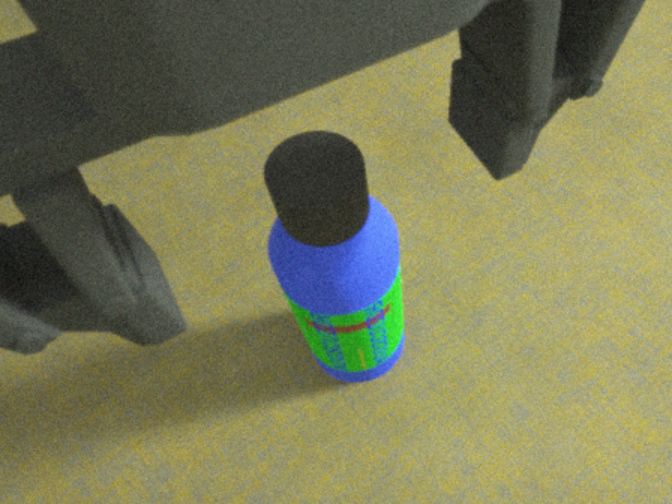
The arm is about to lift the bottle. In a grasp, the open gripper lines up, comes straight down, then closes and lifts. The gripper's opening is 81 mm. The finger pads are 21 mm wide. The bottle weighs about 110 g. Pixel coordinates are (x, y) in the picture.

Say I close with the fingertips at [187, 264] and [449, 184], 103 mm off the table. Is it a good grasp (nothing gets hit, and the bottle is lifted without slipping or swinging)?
Yes
